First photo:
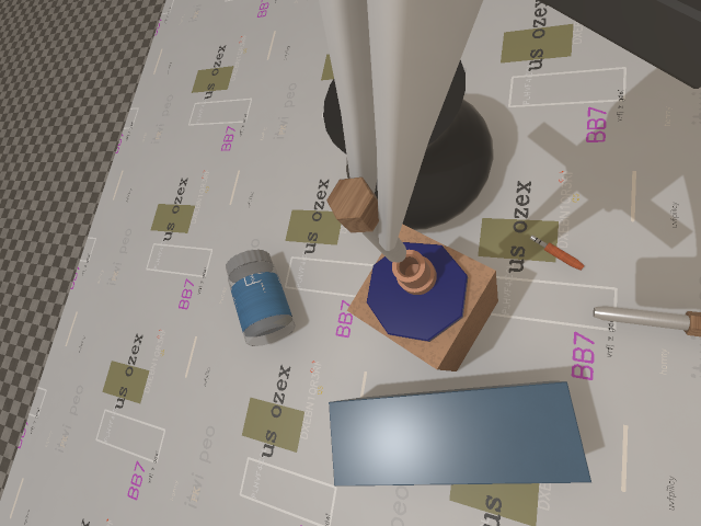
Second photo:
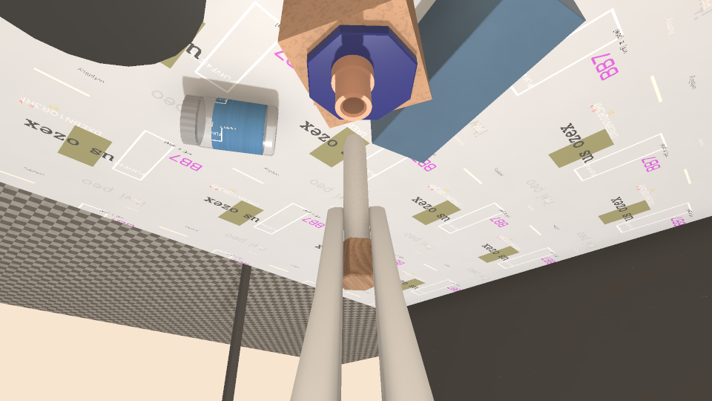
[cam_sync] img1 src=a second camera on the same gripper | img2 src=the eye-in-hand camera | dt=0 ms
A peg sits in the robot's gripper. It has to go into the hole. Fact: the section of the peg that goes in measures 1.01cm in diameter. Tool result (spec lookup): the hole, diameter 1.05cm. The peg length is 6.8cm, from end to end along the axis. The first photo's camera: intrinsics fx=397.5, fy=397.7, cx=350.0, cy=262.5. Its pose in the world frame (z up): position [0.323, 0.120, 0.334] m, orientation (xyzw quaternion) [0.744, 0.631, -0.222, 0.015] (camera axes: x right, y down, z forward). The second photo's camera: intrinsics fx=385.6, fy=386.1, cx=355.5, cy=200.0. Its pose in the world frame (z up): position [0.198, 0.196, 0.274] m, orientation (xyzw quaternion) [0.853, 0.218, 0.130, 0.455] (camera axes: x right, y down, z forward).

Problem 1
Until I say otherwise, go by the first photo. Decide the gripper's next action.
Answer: It's lined up and straight, so guide it straight in.
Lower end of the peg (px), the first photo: [398, 255]
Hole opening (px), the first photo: [408, 265]
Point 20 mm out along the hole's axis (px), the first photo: [399, 255]
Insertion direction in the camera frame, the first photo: [0.35, 0.26, 0.90]
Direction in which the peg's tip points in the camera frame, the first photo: [0.35, 0.26, 0.90]
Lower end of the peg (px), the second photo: [354, 139]
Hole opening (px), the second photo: [353, 107]
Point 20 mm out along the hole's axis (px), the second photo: [354, 138]
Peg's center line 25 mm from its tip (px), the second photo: [355, 184]
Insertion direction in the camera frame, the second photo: [-0.02, -0.83, 0.55]
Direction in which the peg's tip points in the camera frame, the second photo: [-0.02, -0.83, 0.55]
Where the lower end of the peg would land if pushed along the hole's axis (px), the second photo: [353, 107]
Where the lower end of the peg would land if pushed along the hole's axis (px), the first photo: [408, 265]
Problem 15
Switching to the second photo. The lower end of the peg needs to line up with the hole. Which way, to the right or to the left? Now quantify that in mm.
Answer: 0.0 mm
